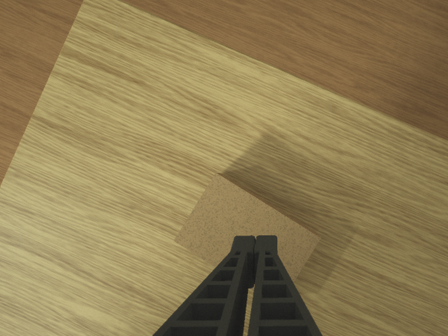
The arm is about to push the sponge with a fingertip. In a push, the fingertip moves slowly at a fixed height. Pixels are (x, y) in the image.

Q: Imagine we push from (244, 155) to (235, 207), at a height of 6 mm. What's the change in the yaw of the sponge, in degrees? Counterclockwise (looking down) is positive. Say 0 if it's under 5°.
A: 26

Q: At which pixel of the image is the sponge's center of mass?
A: (248, 236)

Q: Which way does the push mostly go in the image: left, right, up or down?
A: down
